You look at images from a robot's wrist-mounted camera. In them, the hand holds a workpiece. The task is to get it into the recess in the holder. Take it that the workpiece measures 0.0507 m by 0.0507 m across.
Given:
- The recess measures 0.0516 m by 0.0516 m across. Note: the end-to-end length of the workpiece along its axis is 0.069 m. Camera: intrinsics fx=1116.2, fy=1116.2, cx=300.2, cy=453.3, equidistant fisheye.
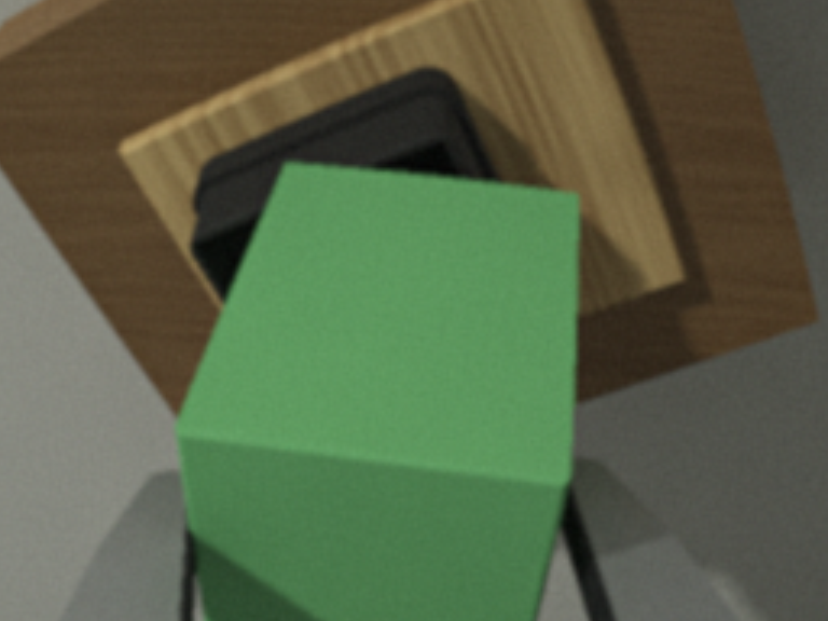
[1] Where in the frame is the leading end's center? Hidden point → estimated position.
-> (424,291)
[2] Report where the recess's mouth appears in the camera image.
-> (373,299)
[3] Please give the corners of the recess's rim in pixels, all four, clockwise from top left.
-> (192,244), (443,140), (541,353), (313,434)
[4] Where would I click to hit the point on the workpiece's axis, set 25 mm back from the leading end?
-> (406,379)
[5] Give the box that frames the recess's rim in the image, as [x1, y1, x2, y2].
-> [192, 140, 541, 434]
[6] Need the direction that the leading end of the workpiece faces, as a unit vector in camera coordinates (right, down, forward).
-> [0.20, -0.70, 0.68]
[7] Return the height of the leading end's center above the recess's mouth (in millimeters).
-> 8
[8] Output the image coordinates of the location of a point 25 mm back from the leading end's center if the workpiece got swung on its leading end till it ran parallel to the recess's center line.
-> (430,371)
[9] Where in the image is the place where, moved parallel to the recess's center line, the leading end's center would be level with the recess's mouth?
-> (423,267)
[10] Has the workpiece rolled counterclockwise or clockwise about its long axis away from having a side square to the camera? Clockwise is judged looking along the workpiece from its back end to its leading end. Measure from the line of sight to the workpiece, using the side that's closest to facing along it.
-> counterclockwise
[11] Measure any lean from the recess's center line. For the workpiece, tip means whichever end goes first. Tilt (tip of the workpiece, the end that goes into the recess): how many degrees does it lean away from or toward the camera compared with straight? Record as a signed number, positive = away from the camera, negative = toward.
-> -4°
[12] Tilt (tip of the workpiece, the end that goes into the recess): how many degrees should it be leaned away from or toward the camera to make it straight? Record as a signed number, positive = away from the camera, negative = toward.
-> 4°
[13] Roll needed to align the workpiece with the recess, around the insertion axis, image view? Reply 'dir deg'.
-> ccw 26
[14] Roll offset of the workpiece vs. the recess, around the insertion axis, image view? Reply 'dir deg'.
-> cw 26
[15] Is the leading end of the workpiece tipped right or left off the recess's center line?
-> right
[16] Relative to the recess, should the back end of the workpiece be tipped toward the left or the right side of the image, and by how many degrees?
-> Toward the right side, 9 degrees
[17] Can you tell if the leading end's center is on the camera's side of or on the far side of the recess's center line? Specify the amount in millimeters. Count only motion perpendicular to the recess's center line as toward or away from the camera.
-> 7 mm to the camera's side
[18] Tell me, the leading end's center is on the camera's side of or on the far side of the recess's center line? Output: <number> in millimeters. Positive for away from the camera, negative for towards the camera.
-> -7
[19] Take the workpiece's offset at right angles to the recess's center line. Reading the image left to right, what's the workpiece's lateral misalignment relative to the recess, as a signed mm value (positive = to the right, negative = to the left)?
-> +10 mm
